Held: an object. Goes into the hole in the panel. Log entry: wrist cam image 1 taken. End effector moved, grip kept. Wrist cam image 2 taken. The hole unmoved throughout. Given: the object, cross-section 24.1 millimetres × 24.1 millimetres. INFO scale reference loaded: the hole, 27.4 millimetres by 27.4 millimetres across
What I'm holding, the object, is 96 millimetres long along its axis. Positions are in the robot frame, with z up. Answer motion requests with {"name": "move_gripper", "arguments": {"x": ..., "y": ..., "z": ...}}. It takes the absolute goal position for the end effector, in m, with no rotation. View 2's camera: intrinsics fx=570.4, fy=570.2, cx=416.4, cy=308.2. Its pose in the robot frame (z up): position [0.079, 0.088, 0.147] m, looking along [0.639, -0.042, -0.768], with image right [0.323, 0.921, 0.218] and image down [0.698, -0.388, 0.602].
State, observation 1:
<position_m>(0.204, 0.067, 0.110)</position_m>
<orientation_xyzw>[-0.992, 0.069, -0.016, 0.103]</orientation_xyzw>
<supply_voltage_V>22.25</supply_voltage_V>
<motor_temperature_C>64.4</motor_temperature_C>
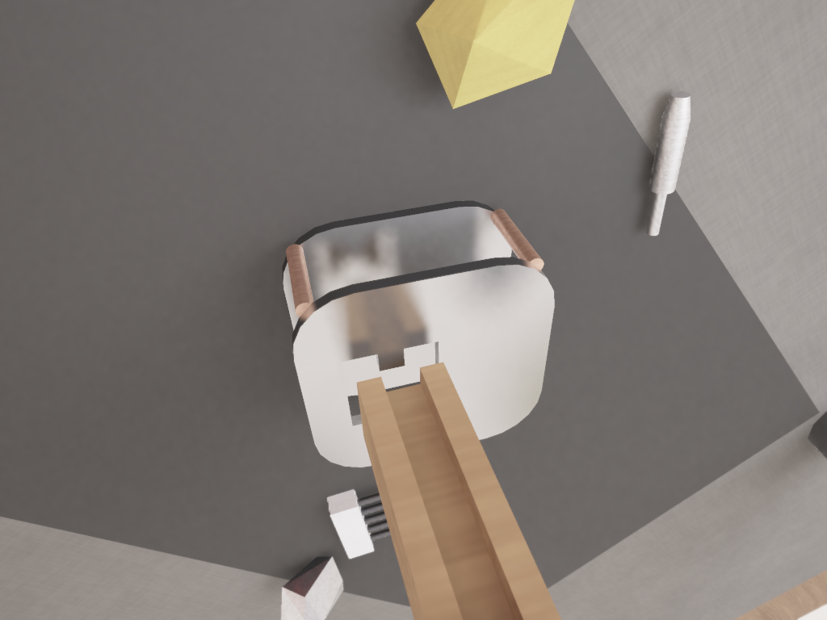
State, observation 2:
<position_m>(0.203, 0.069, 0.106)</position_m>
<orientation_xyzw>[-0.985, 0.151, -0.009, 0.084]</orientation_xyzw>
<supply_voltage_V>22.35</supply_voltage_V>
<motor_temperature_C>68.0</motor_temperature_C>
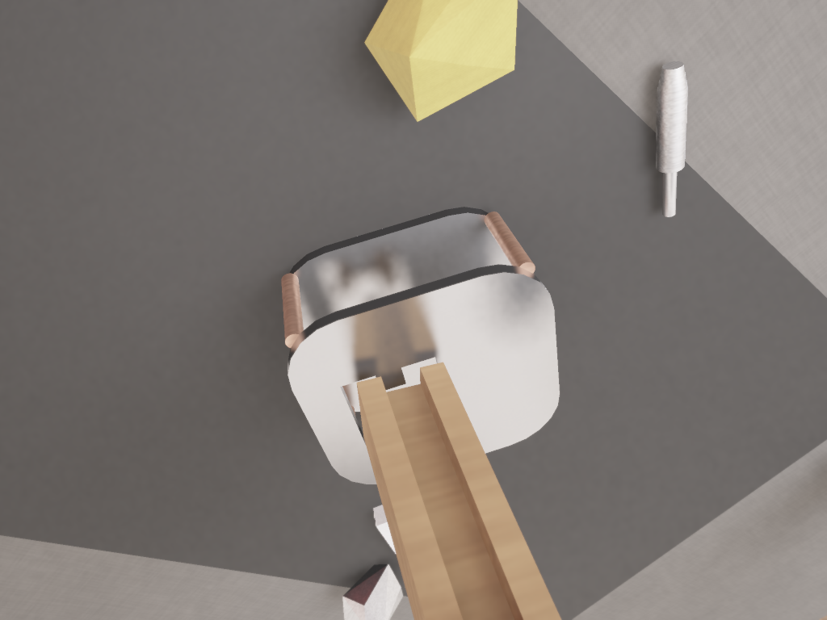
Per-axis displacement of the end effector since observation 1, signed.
(-0.001, 0.002, -0.004)

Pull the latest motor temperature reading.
68.0 C
